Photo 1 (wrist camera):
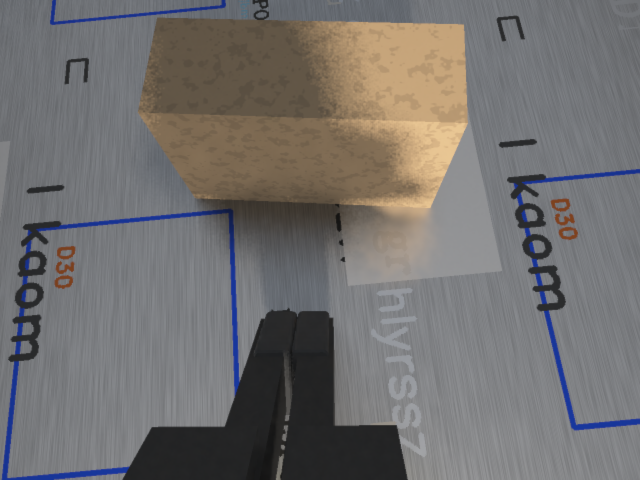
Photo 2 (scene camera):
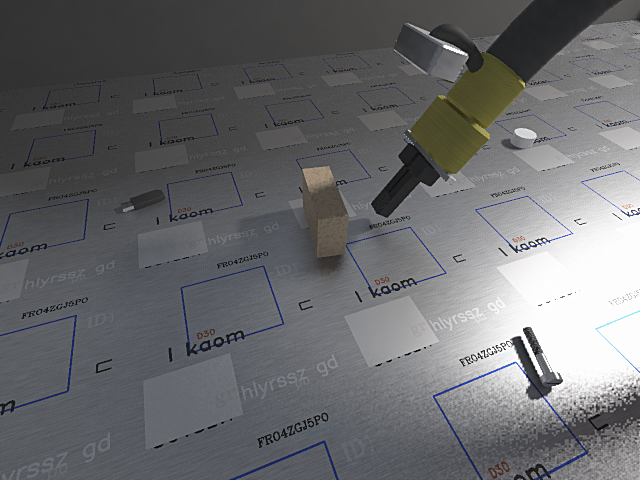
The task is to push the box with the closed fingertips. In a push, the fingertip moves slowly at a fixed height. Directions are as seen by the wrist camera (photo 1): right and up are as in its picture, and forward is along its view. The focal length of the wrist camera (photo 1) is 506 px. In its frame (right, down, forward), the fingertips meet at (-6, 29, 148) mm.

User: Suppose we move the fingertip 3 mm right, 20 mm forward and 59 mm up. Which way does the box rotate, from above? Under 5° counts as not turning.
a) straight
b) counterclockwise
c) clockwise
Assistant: a
